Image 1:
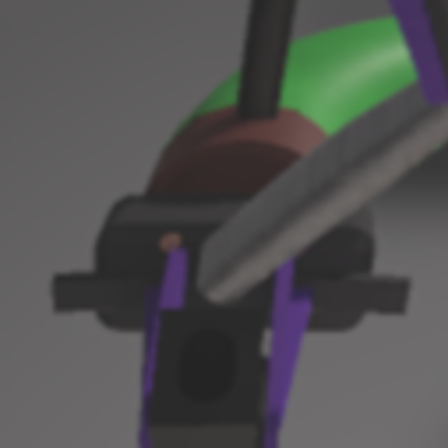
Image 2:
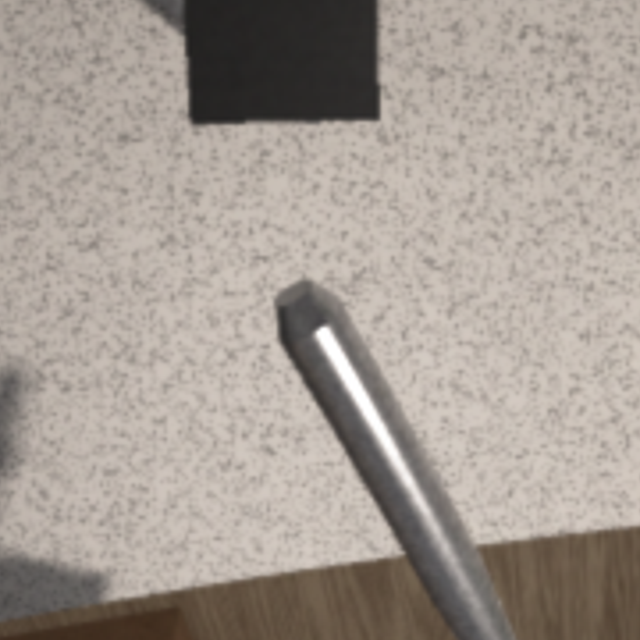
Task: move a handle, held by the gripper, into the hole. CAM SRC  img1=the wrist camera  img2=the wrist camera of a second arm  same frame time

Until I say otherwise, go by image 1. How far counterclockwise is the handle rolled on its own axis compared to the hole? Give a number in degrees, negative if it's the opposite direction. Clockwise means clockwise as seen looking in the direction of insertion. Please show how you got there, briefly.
Across its leading end, its midline runs from (198, 274) to (224, 281)
Matched to the hole, that would run from (198, 274) to (224, 281)
So it's rolled about 0°
=> 0
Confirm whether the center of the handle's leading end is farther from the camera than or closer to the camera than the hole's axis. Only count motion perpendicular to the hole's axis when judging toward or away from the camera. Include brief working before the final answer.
Image 1: leading end at (211, 278), hole at (207, 365)
Image 2: leading end at (293, 292), hole at (284, 115)
Let g be the gap along the axis, d the offset away from image 1's camera, and s the offset to the right in image 1
s ≈ 1.1 mm
In image 1 it looks 15.8 mm out along the axis: 0.43 g + 0.9 d - 0.01 s = 15.8
In image 2 it looks 21.8 mm out along the axis: 1.0 g + 0.06 d + 0.01 s = 21.8
Solving: g = 21.3 mm, d = 7.4 mm
=> farther
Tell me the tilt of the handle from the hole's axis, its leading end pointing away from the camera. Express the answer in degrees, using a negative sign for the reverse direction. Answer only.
5
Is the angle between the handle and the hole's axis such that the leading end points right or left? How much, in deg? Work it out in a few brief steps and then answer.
Leading end at (211, 278)
50 mm back along its center line: (386, 141)
If it were straight, that would be at (214, 101)
The difference has a component of 175.6 px right
At about 7.58 px/mm, that's 175.6 / 7.58 = 23.2 mm
Its tail end leans asin(23.2 / 50) = 28° that way, so its leading end points left
=> left, 28°
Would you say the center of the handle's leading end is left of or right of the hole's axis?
right
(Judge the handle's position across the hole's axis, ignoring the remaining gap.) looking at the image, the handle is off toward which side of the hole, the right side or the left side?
the right side
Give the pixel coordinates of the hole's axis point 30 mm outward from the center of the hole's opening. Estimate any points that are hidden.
(205, 289)
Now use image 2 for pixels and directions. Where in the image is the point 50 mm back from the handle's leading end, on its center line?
(467, 599)
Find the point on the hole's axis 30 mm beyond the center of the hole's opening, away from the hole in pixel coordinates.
(291, 343)
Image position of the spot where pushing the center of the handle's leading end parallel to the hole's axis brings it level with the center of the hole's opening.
(287, 118)
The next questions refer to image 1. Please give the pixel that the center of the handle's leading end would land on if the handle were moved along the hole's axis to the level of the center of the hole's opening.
(212, 332)
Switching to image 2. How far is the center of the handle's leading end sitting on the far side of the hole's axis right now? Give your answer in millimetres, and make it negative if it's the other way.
-7.3
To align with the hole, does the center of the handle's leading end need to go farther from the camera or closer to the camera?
farther
